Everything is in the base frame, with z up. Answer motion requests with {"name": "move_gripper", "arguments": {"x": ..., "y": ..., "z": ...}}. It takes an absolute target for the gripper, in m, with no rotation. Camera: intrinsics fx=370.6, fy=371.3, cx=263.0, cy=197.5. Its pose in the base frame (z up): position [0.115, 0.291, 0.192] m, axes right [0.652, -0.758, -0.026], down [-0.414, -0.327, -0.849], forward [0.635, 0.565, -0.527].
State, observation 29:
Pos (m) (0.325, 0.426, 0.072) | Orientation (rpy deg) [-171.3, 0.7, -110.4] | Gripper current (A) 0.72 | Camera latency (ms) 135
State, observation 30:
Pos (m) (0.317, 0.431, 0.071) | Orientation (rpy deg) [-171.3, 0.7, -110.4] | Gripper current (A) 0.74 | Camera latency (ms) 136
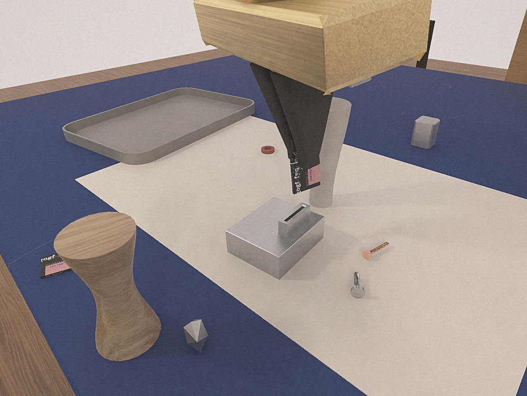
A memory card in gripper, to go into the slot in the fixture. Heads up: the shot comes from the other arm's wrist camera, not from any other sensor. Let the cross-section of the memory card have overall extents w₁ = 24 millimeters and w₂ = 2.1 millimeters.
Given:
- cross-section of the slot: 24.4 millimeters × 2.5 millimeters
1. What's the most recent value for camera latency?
136 ms

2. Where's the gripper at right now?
(0.317, 0.431, 0.071)

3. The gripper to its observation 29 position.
{"name": "move_gripper", "arguments": {"x": 0.325, "y": 0.426, "z": 0.072}}

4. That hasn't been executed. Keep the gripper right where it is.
{"name": "move_gripper", "arguments": {"x": 0.317, "y": 0.431, "z": 0.071}}
